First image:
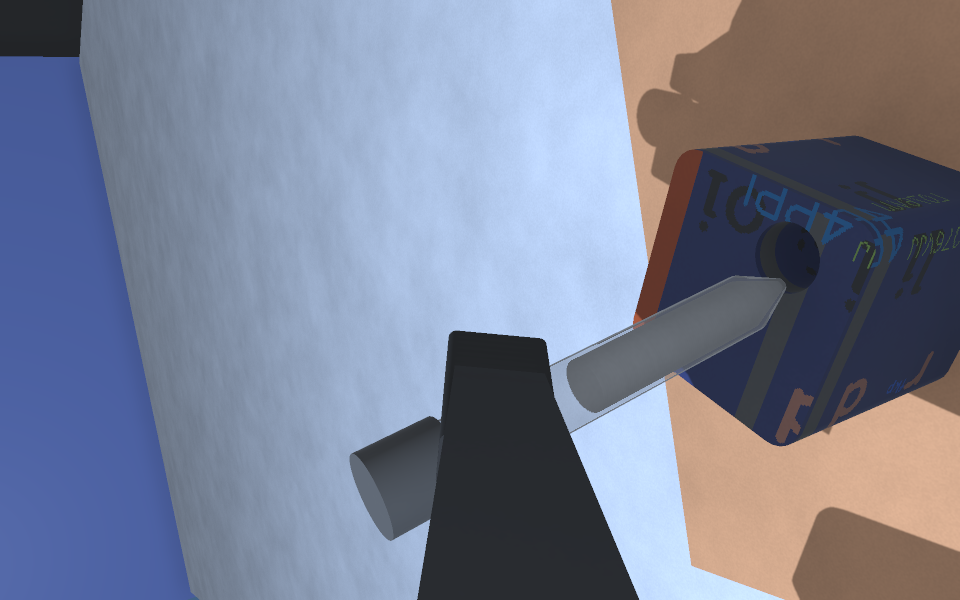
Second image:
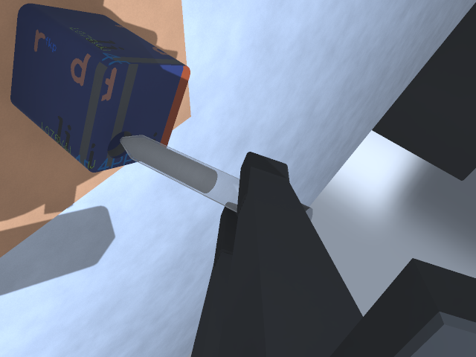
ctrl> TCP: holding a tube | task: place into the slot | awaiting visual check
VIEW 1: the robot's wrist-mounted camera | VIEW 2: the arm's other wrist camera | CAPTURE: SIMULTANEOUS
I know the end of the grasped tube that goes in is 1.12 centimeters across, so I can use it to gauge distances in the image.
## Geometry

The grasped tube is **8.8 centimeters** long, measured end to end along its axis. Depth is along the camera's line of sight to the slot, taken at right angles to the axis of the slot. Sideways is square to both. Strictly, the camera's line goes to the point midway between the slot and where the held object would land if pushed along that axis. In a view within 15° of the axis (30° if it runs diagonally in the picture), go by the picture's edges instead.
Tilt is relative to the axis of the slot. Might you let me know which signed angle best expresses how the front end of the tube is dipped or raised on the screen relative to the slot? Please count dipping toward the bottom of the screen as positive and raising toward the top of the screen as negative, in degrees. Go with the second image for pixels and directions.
+9°
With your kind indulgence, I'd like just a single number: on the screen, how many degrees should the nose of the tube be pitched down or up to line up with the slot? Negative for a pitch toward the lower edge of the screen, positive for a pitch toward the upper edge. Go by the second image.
+9°
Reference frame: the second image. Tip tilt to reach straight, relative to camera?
8° toward the camera.
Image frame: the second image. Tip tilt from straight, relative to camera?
8° away from the camera.
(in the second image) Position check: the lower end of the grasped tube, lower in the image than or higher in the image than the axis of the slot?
Higher
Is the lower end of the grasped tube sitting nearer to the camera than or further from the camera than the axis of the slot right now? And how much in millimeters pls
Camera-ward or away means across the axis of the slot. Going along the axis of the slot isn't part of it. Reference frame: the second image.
Nearer, 4 mm
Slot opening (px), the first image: [786, 257]
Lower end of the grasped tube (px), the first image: [780, 285]
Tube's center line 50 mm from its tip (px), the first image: [577, 390]
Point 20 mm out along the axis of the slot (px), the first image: [717, 273]
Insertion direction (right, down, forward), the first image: [0.84, -0.16, 0.52]
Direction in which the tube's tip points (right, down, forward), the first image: [0.84, -0.35, 0.42]
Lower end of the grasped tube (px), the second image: [122, 139]
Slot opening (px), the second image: [120, 145]
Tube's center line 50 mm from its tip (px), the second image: [212, 183]
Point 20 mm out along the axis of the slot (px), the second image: [151, 169]
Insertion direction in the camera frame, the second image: [-0.76, -0.55, 0.35]
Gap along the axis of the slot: 2 mm
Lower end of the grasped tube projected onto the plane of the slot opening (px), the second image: [119, 137]
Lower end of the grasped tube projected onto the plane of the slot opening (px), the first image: [787, 283]
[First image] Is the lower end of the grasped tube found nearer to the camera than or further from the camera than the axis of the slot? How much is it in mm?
Further, 1 mm
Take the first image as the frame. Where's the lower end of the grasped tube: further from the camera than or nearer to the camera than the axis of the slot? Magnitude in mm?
Further, 1 mm
